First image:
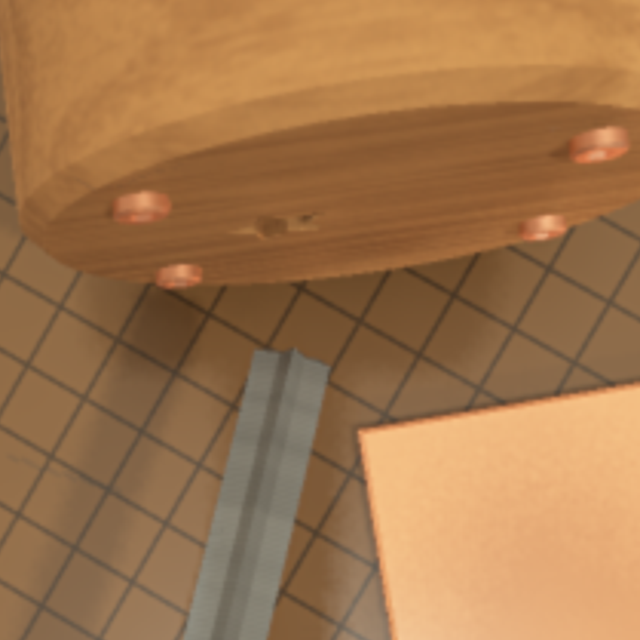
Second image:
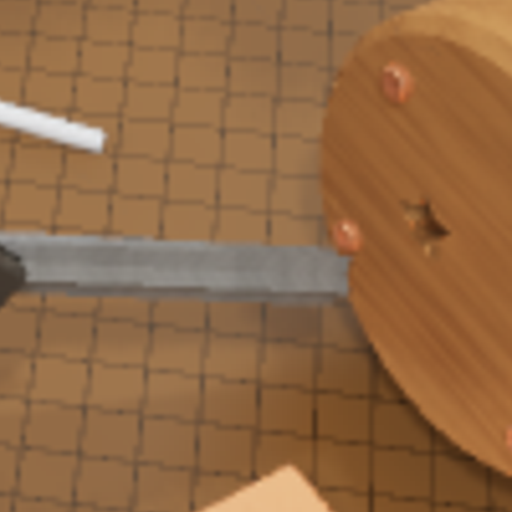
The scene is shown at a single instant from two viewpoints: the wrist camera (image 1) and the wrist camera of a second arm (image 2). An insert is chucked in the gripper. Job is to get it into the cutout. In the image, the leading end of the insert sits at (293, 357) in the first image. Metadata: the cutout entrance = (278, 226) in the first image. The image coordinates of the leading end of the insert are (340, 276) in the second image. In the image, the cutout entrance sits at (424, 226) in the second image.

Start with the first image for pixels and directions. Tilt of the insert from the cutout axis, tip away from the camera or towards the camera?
away
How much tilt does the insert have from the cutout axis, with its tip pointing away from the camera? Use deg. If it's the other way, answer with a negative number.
14.4
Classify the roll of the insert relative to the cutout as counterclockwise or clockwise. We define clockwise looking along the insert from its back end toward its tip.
clockwise
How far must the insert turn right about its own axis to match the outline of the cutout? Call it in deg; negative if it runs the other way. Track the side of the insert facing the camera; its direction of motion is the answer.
-21.1
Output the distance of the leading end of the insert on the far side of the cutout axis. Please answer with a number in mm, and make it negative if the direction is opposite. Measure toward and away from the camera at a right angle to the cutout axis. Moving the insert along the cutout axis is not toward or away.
3
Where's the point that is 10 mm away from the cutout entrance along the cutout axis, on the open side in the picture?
(290, 330)
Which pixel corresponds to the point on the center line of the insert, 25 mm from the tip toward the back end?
(233, 603)
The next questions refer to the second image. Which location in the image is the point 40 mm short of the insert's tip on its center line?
(49, 264)
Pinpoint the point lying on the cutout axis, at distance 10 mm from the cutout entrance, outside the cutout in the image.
(360, 254)
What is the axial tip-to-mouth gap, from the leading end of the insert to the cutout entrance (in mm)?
12 mm
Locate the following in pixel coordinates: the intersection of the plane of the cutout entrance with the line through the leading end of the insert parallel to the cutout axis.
(417, 242)
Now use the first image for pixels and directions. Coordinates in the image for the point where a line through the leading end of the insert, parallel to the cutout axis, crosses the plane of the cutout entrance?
(278, 234)
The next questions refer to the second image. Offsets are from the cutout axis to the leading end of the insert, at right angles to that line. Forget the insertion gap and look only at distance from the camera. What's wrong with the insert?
Too far from the camera.
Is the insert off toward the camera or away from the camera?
away from the camera
